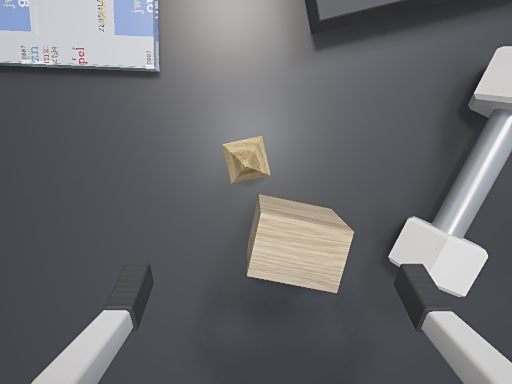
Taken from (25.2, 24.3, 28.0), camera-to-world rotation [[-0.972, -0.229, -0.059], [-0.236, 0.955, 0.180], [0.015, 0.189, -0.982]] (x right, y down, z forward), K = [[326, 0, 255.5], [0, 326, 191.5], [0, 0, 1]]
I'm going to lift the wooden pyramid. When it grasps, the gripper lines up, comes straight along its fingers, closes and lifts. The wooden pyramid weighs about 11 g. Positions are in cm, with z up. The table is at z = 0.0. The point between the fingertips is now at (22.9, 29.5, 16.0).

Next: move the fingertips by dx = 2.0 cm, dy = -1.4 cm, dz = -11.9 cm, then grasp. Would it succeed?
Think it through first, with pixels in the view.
Open fingertips: (176, 179) and (306, 180)
Their height above the table: 4.1 cm
Way in: clear.
Between the pads: nothing. They close 0.6 cm to the side of it.
Answer: No.

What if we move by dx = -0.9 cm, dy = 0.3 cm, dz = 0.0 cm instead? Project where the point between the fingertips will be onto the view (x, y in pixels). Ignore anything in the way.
(294, 284)

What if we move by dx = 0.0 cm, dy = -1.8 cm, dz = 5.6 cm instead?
(314, 311)

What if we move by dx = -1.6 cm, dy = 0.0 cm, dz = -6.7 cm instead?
(292, 230)

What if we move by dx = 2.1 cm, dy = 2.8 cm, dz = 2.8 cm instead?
(197, 376)

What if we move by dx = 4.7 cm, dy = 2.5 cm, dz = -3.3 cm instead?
(167, 270)

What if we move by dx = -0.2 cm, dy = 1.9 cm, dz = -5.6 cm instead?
(263, 261)

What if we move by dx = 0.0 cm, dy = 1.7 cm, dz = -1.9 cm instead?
(262, 290)

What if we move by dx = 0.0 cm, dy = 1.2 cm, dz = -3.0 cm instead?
(264, 269)
